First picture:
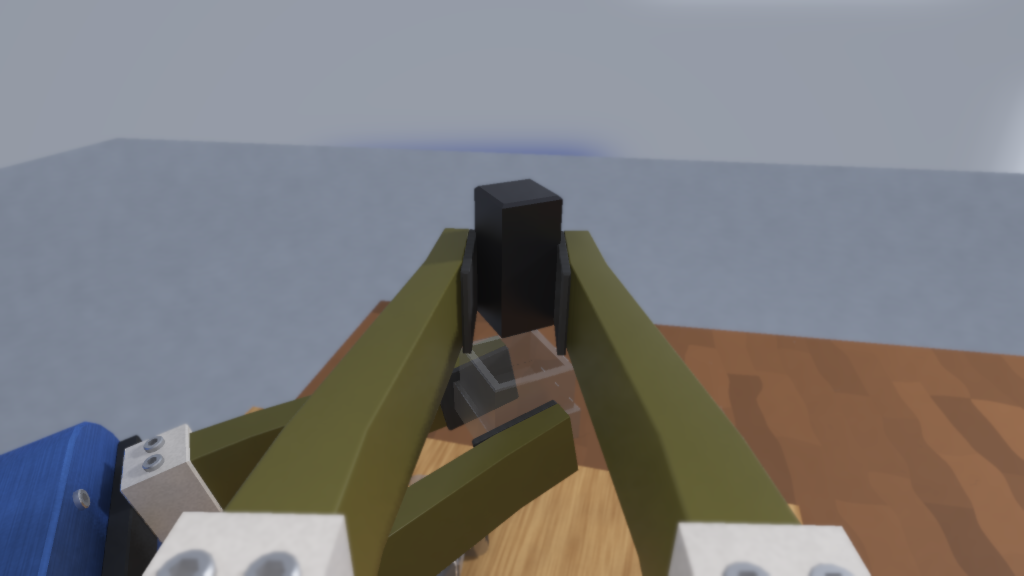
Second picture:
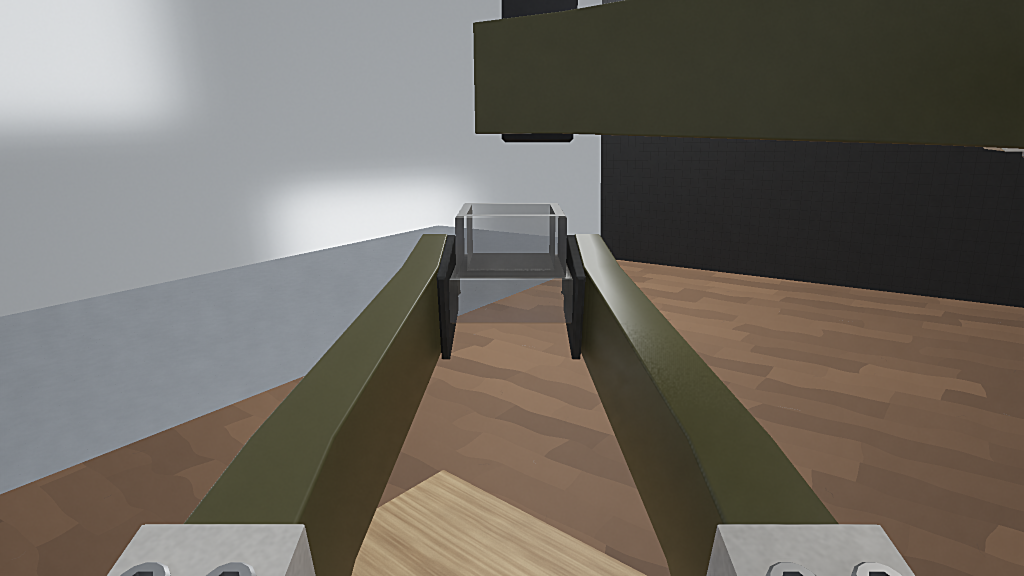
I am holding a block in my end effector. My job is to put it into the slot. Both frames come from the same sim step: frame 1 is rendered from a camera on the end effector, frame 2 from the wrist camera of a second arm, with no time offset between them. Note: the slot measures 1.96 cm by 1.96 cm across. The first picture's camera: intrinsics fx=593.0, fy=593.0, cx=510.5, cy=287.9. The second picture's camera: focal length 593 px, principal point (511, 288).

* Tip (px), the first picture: (515, 319)
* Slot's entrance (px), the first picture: (516, 355)
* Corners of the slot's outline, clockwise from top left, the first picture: (469, 346), (530, 330), (564, 365), (499, 383)
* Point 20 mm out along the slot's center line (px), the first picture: (517, 291)
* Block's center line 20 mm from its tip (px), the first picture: (516, 247)
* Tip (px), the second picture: (535, 141)
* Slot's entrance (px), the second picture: (511, 208)
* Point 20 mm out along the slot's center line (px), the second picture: (511, 120)
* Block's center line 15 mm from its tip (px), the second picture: (537, 70)
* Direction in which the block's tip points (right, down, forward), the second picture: [-0.01, 0.96, 0.26]
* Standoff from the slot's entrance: 15 mm
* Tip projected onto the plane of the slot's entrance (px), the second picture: (535, 210)
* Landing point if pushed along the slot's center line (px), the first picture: (514, 369)
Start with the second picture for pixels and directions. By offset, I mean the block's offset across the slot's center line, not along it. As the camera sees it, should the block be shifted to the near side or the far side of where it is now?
the far side
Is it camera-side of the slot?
Yes.
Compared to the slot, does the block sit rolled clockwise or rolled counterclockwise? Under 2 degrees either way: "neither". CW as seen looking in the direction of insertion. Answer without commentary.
neither
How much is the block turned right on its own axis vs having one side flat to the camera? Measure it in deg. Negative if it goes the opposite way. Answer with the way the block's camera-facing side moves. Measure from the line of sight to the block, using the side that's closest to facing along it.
2
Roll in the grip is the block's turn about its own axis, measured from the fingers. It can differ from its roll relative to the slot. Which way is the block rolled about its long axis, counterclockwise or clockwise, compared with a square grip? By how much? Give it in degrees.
27 degrees counterclockwise
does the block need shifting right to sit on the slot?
no
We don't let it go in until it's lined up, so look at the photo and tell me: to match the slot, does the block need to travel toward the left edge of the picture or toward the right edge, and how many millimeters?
Toward the left edge, 6 mm
